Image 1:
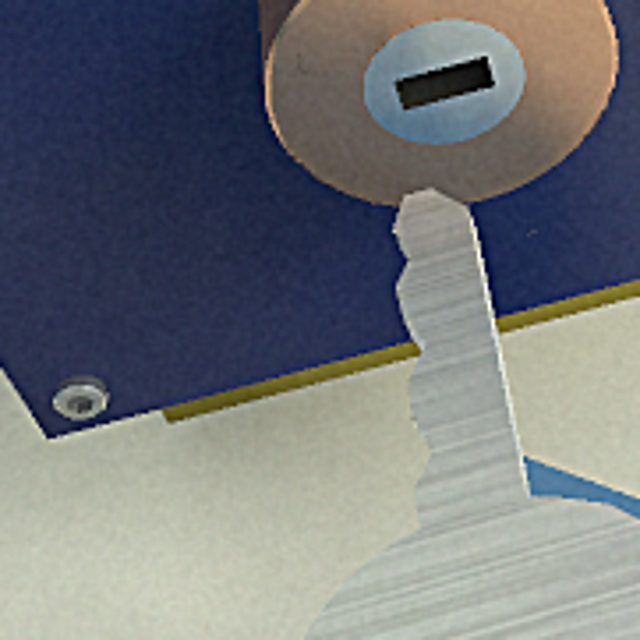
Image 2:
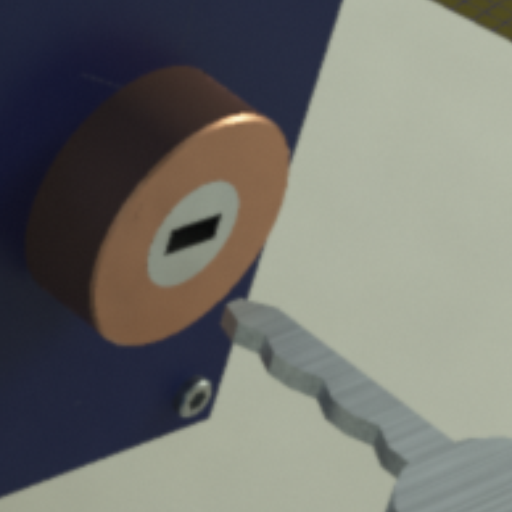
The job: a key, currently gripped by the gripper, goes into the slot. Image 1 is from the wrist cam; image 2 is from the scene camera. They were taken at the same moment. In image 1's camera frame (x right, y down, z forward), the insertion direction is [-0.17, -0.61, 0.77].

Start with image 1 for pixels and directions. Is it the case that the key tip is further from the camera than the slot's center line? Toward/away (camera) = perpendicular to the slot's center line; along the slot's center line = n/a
Yes

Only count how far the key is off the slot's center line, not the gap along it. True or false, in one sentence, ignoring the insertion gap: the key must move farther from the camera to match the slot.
False, it must not move farther from the camera.

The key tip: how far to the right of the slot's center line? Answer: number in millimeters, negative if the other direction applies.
-3.4

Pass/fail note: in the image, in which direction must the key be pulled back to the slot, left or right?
Right
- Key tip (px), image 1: (422, 203)
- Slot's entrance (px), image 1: (444, 83)
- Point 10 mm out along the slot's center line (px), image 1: (461, 168)
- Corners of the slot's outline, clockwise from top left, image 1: (393, 80), (486, 55), (495, 85), (403, 110)
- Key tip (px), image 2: (230, 311)
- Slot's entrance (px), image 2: (192, 234)
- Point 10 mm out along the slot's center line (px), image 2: (258, 283)
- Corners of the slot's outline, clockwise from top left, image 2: (171, 229), (222, 212), (214, 238), (163, 255)
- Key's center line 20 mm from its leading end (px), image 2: (366, 415)
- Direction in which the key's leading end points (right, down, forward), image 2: [-0.60, -0.59, 0.54]
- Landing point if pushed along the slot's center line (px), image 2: (163, 259)
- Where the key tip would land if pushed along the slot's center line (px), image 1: (407, 114)
